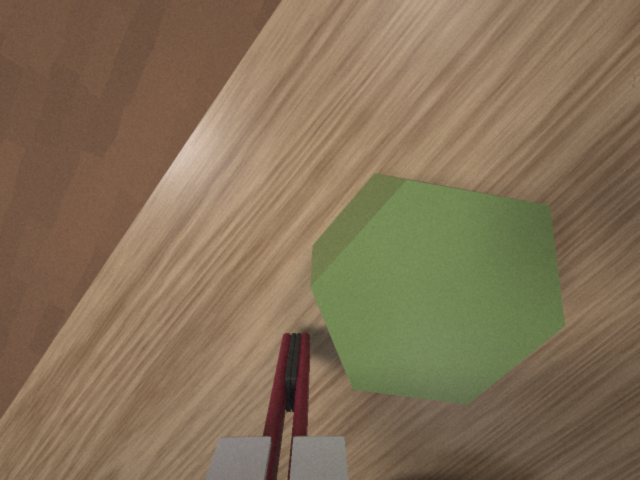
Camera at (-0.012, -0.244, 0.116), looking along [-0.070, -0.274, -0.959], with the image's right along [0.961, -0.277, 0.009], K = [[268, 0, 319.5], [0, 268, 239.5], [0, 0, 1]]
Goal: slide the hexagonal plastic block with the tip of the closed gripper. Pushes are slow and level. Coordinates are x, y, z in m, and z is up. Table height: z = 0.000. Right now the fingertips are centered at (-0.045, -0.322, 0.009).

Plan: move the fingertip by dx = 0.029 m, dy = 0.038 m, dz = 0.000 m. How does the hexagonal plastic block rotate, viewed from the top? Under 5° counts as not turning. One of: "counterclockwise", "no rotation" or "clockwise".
clockwise
